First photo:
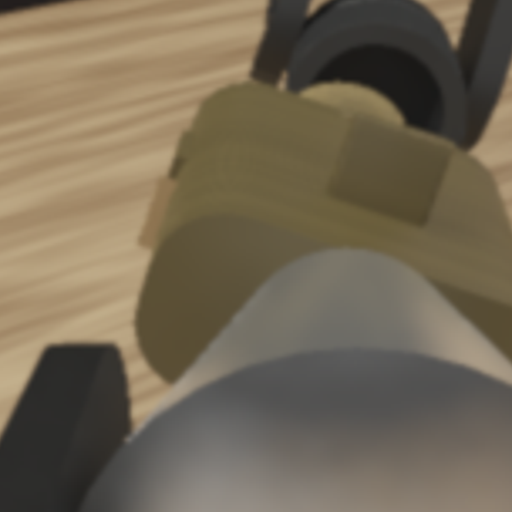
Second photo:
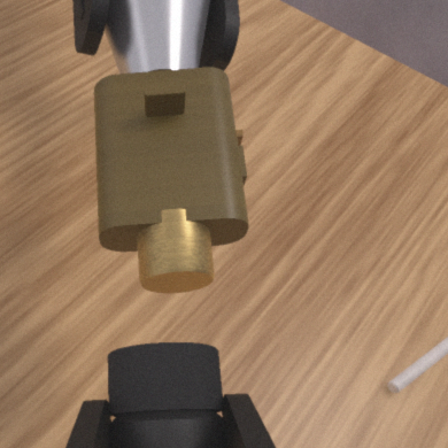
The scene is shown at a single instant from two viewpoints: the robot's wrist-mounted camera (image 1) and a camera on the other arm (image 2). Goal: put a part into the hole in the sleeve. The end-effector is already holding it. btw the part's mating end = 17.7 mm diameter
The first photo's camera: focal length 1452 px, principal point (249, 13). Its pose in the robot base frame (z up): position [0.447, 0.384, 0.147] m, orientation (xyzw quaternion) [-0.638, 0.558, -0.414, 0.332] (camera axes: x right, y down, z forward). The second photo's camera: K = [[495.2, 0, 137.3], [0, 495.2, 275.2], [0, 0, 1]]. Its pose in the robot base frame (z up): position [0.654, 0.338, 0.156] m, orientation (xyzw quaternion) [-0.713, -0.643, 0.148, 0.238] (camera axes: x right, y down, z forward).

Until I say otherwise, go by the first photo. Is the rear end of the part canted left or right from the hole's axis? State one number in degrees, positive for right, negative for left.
1.1

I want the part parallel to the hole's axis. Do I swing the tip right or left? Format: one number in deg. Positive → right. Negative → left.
1.1

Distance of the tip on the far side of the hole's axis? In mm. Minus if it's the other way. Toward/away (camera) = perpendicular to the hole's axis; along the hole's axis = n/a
0.2

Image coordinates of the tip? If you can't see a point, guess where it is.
(338, 152)

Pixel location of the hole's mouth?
(374, 111)

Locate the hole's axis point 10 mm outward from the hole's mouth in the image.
(376, 133)

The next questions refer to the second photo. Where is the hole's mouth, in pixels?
(162, 352)

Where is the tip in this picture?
(177, 283)

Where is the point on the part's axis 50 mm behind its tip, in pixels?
(162, 104)

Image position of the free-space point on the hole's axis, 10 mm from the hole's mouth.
(160, 308)

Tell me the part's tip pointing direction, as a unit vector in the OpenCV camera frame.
[0.06, 0.95, -0.32]

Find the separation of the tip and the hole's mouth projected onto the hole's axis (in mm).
16.6 mm

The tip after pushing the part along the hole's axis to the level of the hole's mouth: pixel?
(181, 353)

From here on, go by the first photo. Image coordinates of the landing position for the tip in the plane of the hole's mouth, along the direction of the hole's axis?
(338, 113)
